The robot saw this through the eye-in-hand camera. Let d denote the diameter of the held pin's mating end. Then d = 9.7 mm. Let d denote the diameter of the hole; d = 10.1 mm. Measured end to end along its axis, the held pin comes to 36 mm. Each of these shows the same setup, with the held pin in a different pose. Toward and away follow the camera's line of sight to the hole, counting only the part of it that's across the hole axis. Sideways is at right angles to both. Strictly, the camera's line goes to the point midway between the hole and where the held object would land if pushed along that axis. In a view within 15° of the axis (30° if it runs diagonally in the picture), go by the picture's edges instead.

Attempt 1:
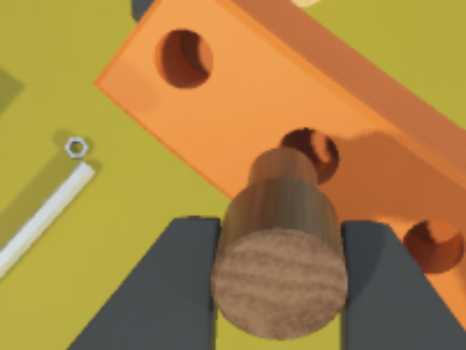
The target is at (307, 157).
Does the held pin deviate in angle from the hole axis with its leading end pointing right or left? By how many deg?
Left, 10.4°

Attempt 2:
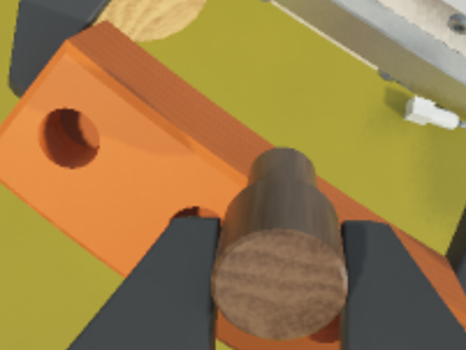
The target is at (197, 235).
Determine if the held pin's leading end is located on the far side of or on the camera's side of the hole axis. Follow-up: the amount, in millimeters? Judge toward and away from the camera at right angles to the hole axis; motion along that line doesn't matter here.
Camera's side, 14.5 mm
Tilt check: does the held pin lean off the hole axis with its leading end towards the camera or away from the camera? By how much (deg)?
Towards, 2.0°

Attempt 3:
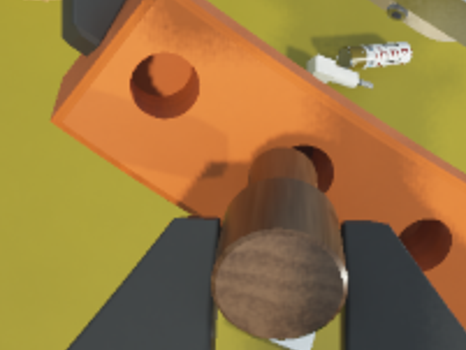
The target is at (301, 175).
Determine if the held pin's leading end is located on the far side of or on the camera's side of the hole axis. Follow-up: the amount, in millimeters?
Camera's side, 3.0 mm
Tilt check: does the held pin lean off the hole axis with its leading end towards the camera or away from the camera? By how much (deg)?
Away, 6.2°
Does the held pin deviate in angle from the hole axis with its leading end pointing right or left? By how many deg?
Right, 10.5°

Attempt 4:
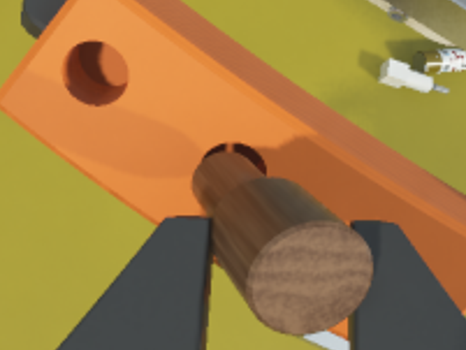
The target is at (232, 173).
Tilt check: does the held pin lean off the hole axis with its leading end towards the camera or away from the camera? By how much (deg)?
Away, 2.1°
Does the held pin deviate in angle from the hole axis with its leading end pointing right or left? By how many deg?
Left, 16.3°

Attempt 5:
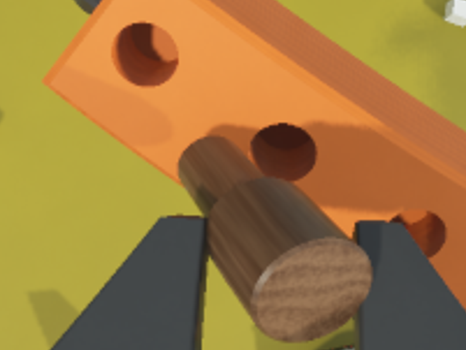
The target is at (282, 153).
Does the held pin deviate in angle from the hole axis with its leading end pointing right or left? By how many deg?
Left, 25.3°

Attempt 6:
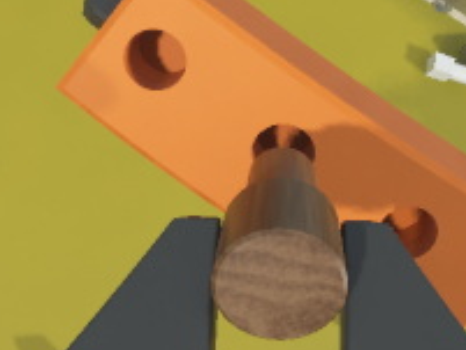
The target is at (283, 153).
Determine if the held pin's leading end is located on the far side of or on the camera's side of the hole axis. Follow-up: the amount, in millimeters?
0.0 mm
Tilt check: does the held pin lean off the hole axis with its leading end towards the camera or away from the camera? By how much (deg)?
0.0°
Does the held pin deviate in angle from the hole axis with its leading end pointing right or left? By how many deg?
0.0°

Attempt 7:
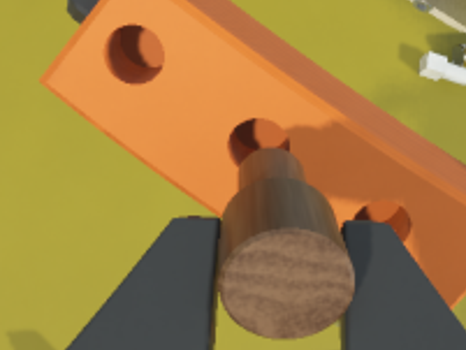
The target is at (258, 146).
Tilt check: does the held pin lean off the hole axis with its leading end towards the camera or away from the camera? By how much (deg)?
Away, 0.5°
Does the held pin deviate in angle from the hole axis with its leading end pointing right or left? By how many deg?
Left, 4.1°
